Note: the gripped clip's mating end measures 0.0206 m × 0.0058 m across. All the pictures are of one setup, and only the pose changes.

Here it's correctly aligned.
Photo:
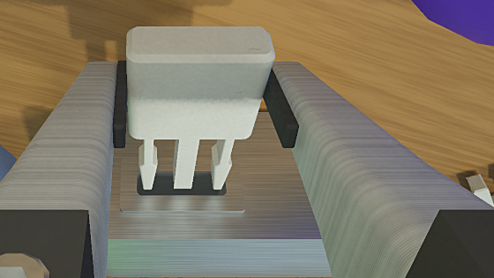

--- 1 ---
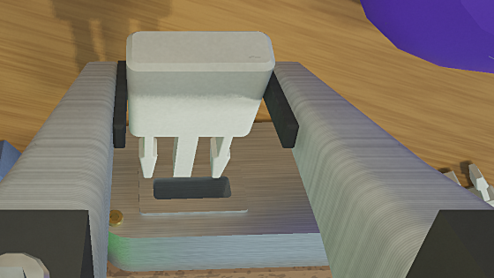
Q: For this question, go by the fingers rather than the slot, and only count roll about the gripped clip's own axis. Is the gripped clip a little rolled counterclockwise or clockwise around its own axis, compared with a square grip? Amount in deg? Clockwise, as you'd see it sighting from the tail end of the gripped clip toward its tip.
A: 0.0 deg

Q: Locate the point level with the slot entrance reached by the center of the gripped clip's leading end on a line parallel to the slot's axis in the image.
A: [176, 200]

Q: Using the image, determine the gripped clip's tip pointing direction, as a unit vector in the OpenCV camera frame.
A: [0.00, 0.57, 0.82]

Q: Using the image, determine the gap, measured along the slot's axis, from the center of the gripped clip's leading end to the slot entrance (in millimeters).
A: 17.5 mm

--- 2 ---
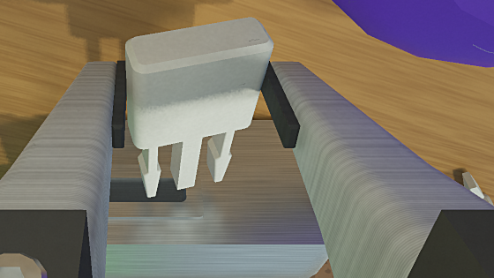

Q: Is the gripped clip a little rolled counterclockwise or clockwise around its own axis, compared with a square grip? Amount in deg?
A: Counterclockwise, 14.2 deg

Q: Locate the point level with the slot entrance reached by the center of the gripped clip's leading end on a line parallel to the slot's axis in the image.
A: [180, 191]

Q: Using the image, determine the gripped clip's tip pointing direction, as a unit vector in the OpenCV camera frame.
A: [0.00, 0.65, 0.76]

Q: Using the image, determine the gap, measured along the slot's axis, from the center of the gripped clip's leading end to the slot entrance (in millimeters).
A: 6.2 mm

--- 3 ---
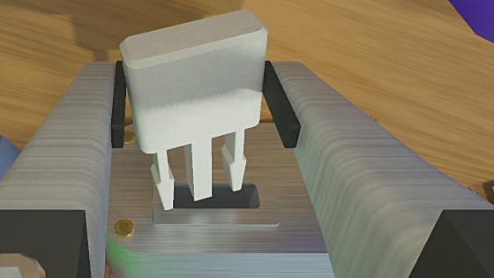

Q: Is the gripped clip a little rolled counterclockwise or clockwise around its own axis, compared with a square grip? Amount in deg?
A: Counterclockwise, 13.9 deg

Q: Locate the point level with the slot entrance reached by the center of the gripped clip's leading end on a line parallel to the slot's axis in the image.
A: [197, 197]

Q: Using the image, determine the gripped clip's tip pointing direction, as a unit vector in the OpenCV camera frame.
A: [0.11, 0.72, 0.68]

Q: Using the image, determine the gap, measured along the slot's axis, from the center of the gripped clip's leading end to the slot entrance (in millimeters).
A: 4.0 mm

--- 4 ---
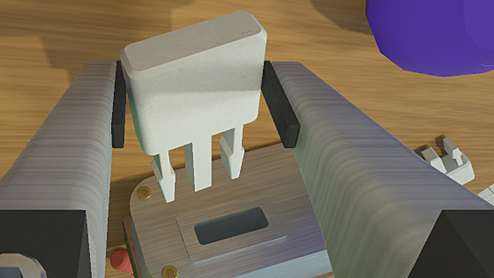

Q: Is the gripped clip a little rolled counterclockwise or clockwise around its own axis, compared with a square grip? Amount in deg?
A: Counterclockwise, 18.3 deg

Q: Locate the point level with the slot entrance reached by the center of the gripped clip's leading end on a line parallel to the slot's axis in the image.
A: [190, 234]

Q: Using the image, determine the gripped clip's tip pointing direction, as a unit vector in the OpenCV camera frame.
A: [0.11, 0.66, 0.75]

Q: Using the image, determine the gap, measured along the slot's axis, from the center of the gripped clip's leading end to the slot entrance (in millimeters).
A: 30.6 mm
